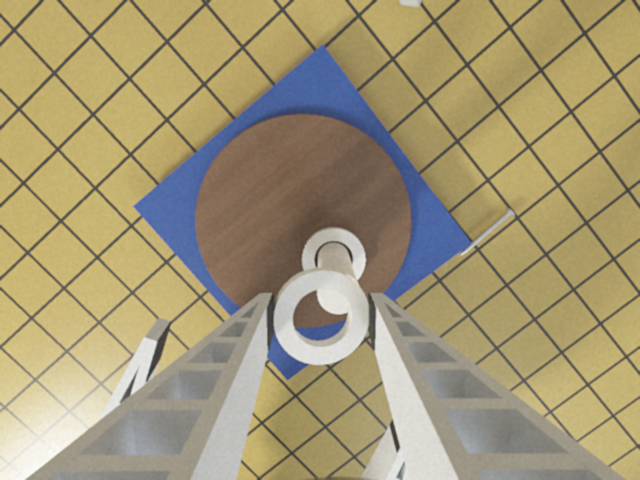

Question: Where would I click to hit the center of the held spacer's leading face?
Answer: [319, 313]

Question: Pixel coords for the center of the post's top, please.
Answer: [338, 293]

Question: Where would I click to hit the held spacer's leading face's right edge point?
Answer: [364, 307]

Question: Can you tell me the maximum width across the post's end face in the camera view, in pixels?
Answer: 43 px

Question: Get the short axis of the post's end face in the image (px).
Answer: 41 px

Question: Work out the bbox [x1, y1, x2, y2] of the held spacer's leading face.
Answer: [273, 267, 364, 357]

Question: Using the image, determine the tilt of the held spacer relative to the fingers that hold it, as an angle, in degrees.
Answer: 9.9°

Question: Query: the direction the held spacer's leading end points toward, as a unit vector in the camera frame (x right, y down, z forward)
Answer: [-0.17, -0.13, 0.98]

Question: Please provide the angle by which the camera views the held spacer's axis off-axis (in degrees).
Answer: 20.3°

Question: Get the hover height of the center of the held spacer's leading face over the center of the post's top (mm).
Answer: 14 mm

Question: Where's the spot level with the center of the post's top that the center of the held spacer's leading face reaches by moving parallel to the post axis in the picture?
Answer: [319, 299]

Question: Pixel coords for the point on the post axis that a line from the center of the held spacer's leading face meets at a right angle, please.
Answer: [340, 306]

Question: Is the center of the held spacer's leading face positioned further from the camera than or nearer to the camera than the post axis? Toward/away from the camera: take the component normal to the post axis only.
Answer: Further

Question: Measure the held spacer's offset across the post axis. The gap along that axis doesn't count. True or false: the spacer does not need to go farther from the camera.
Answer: True

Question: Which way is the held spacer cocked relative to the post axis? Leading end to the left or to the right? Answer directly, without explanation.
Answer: Left

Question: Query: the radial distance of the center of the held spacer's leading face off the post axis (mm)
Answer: 8 mm
